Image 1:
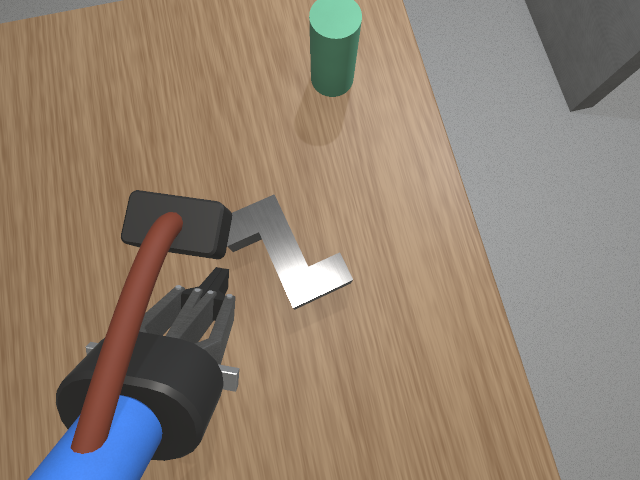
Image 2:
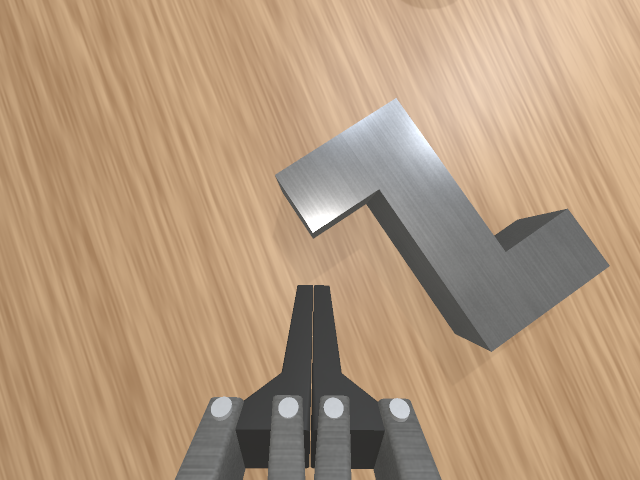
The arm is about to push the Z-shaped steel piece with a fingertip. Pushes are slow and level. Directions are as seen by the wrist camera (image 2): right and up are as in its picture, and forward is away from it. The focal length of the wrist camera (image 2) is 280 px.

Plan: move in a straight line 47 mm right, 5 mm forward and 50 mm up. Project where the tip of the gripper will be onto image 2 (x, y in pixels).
(427, 179)

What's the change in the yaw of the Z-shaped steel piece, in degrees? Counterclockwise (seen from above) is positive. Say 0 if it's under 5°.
-26

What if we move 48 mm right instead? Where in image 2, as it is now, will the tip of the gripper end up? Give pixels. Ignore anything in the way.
(434, 304)

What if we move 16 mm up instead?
(313, 265)

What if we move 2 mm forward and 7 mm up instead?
(313, 285)

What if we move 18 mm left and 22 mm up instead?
(267, 248)

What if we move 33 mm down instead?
(313, 389)
